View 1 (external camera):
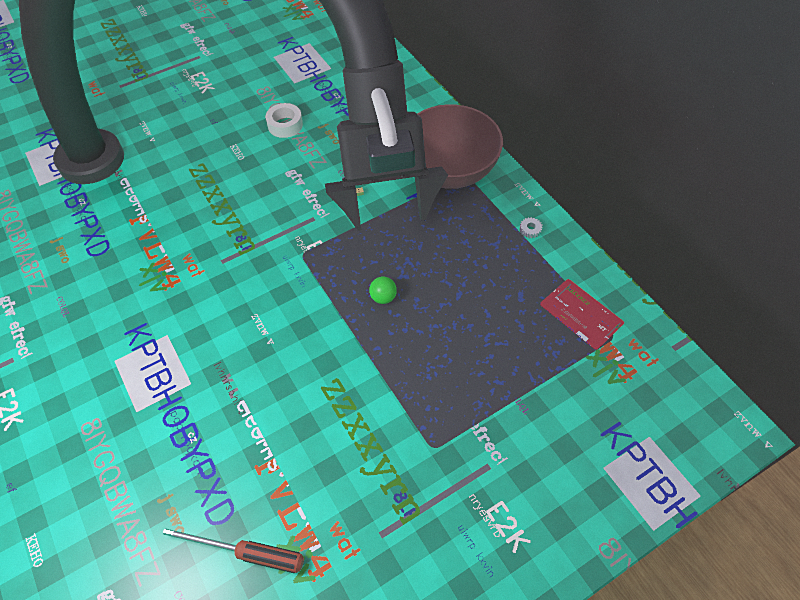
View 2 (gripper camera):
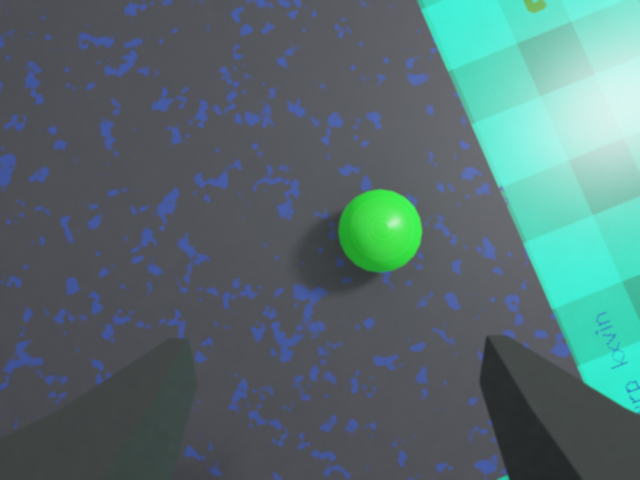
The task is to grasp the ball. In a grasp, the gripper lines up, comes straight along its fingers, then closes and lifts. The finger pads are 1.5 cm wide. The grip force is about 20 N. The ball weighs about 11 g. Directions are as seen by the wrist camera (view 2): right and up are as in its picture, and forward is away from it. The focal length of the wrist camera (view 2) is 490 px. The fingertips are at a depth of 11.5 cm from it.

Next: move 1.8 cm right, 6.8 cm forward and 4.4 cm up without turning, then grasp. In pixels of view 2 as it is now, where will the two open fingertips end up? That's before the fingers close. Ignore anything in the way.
[289, 197] and [471, 194]

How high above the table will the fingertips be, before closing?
2.7 cm

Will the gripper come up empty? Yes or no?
Yes

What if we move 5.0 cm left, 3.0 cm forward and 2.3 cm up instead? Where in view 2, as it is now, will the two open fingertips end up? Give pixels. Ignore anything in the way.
[51, 257] and [278, 254]
